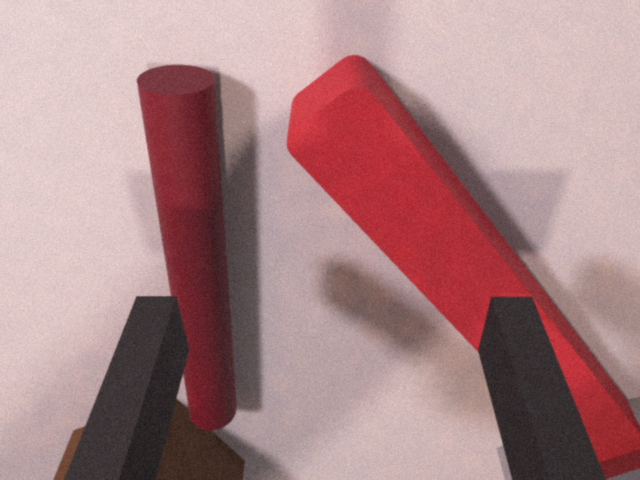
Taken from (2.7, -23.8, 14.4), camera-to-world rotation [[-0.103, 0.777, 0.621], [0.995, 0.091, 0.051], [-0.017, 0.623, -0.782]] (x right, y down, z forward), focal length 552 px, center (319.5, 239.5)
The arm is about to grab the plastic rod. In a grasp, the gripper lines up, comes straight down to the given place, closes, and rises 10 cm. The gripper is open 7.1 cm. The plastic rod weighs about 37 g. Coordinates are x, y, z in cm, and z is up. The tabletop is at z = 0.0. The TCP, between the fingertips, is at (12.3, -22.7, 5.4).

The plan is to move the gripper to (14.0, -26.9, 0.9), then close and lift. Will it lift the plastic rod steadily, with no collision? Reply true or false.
true

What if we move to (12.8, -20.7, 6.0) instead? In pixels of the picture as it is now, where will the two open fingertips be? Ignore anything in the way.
(263, 362) and (568, 363)

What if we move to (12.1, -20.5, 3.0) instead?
(280, 258) and (544, 257)
